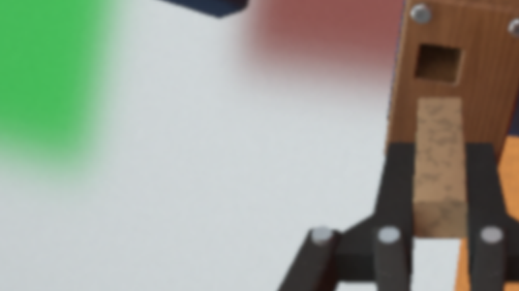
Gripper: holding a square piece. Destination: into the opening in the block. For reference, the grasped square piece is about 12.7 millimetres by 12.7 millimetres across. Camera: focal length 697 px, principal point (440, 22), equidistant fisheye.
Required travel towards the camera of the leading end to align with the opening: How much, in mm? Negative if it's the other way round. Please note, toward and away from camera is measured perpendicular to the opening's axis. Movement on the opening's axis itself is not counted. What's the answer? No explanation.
+3.7
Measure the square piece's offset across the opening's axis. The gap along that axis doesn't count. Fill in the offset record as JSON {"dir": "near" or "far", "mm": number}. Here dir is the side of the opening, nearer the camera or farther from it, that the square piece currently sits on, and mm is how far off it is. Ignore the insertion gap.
{"dir": "far", "mm": 3.7}
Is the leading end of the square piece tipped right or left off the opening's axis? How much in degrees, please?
Left, 1°
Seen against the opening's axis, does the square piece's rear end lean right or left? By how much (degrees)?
Right, 1°
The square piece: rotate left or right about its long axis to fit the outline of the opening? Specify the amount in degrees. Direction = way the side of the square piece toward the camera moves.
Right, 9°
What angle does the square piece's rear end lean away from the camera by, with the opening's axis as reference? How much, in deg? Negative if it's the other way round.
-2
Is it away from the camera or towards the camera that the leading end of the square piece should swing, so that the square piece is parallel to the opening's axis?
Towards
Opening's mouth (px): (438, 64)
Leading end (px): (440, 116)
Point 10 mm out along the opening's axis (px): (437, 82)
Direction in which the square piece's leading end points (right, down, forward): [0.00, -0.45, 0.89]
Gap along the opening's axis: 22.5 mm
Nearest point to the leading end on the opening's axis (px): (437, 105)
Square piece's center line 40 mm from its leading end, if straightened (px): (437, 210)
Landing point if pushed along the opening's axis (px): (441, 74)
